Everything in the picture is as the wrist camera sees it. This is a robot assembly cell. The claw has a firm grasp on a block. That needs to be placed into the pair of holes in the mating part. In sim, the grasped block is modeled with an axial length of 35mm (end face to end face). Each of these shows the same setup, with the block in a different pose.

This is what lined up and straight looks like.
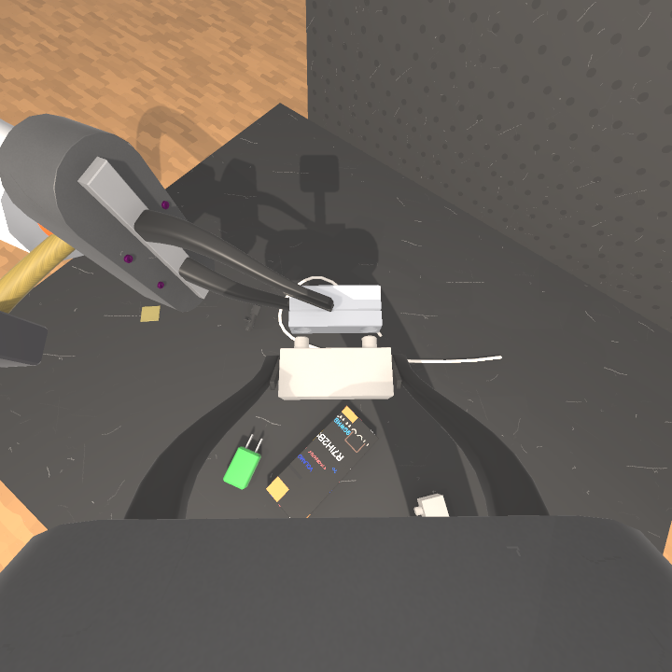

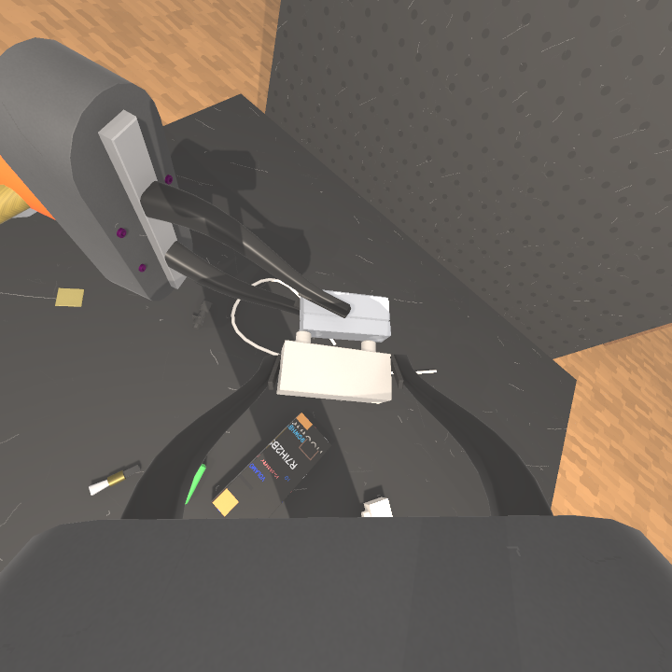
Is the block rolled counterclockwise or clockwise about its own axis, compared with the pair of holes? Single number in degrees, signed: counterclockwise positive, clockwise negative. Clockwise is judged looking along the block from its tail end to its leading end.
1
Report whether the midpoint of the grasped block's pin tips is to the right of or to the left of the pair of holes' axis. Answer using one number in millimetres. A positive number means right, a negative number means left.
-5.0
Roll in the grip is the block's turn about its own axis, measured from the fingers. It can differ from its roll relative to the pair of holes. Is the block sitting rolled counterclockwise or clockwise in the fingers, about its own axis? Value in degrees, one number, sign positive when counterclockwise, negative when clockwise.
-16
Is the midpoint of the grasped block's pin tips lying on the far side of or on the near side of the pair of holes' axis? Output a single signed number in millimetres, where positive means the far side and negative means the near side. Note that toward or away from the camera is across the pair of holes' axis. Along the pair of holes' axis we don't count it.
-3.4
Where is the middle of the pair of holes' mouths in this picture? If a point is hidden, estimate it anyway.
(345, 336)
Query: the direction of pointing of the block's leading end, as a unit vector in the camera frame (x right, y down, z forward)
[0.05, -0.94, 0.33]

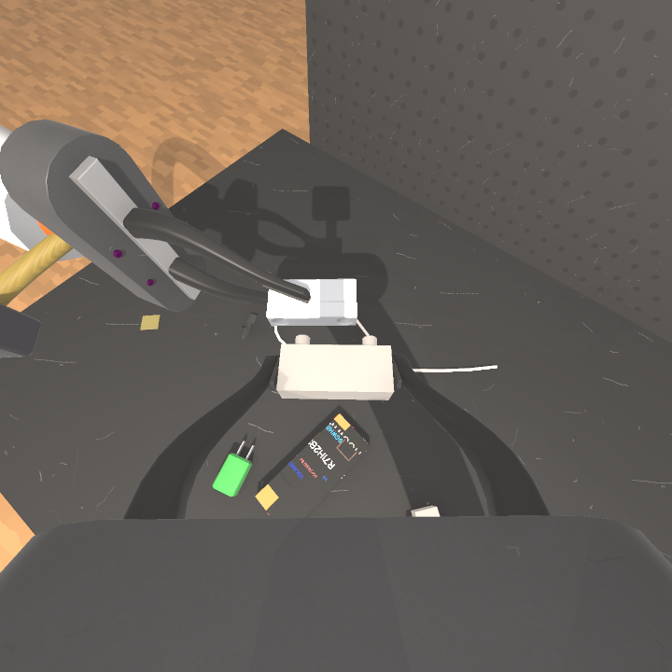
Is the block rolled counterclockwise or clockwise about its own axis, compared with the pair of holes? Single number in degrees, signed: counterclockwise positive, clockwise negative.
-1
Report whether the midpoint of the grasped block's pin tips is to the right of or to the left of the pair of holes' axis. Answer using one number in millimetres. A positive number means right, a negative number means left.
14.4
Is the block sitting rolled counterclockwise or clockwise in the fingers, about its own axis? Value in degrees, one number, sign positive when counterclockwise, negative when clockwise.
0
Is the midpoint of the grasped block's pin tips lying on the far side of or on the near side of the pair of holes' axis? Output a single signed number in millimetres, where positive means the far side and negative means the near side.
-1.5
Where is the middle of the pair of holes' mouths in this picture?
(312, 321)
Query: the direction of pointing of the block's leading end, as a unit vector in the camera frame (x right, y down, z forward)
[0.02, -0.90, 0.44]

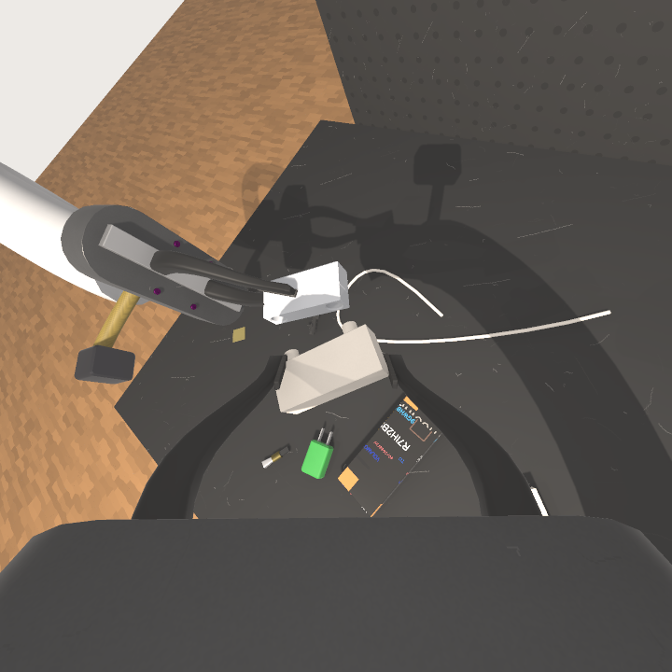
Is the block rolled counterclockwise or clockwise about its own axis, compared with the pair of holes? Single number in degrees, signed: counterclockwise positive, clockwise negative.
-1
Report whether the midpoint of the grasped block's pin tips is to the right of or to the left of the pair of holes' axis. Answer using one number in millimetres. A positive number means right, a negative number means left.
7.7
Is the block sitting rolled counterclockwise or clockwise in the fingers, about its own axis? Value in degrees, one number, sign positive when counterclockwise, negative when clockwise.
24
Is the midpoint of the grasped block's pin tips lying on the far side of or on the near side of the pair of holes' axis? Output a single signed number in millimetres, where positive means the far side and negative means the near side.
-3.9
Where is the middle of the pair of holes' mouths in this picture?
(305, 313)
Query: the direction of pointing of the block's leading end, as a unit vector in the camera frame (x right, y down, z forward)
[-0.28, -0.86, 0.42]
